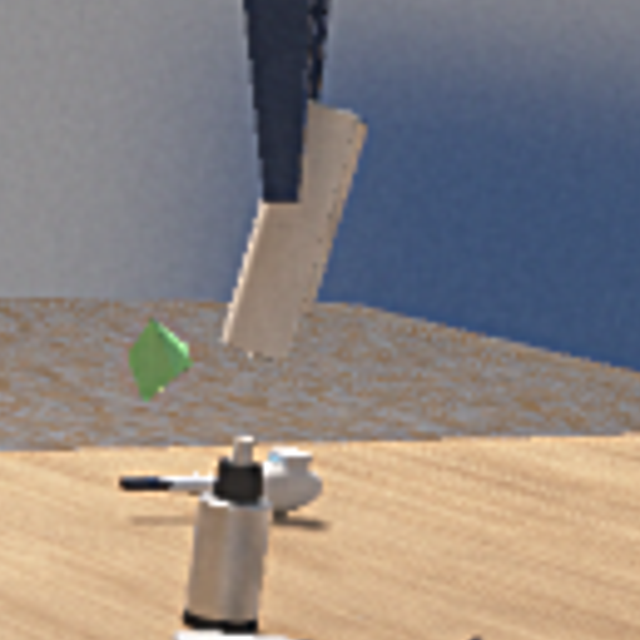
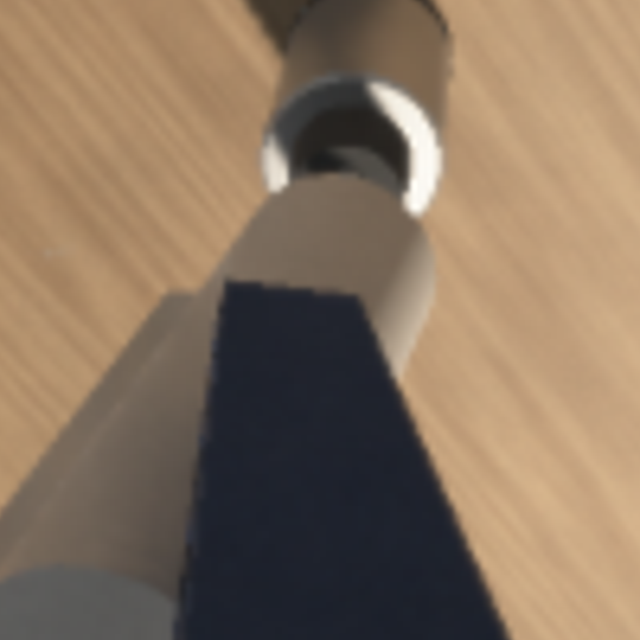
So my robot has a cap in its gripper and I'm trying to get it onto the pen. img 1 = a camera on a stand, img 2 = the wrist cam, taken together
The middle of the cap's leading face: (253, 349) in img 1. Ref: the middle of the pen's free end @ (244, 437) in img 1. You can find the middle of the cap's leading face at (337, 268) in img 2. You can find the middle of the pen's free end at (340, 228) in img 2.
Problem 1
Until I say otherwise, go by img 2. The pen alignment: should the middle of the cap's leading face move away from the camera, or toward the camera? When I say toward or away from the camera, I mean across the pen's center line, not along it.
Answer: Away
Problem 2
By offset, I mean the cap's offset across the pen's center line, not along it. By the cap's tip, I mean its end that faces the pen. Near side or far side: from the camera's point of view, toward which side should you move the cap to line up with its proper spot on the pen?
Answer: Far side
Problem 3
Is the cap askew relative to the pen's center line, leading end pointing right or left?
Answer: Right
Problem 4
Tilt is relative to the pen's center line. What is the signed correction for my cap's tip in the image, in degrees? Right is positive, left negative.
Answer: -9°
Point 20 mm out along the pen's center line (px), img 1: (255, 352)
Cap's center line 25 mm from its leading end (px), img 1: (284, 244)
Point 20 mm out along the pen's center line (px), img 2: (323, 332)
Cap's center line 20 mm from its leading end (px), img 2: (273, 381)
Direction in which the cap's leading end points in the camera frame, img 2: [0.28, -0.51, 0.81]
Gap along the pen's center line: 21 mm
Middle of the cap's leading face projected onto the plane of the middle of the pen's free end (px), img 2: (355, 162)
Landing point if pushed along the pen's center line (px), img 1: (241, 441)
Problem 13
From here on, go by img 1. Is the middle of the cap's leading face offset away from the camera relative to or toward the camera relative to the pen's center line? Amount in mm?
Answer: 6 mm toward
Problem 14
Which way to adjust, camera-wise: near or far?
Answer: Far.
